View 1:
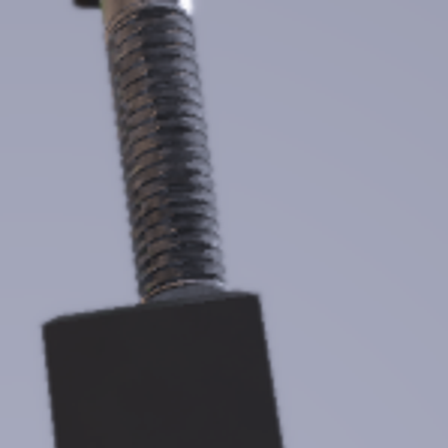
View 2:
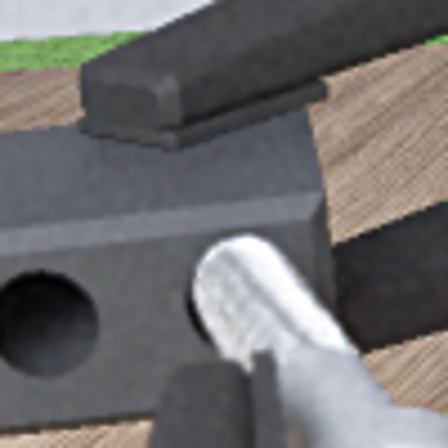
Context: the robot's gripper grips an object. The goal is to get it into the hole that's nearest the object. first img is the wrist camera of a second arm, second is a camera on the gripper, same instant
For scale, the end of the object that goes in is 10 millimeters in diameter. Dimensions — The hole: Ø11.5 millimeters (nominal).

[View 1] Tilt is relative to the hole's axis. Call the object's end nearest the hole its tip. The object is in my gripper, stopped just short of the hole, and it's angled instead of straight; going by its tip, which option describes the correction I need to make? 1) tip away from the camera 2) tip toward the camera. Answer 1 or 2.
2

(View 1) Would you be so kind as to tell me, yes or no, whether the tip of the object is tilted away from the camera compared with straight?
Yes

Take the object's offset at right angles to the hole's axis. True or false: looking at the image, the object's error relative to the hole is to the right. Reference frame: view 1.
True
